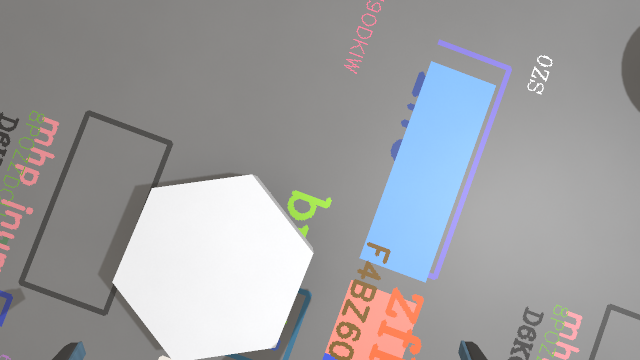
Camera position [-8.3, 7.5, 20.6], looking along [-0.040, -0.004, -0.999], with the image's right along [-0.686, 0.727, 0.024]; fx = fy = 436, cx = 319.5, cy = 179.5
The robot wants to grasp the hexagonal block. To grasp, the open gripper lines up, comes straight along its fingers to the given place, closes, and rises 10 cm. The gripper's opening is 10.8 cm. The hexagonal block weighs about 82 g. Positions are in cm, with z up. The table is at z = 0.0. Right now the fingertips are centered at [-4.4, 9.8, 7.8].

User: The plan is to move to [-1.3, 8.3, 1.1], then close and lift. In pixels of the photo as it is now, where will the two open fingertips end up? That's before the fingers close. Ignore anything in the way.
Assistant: [88, 322] and [336, 321]

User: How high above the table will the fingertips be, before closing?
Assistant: 1.1 cm

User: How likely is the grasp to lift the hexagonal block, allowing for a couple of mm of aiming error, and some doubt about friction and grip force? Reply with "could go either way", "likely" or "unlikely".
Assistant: could go either way

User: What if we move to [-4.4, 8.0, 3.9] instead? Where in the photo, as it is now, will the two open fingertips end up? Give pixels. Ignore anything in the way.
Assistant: [102, 277] and [389, 277]
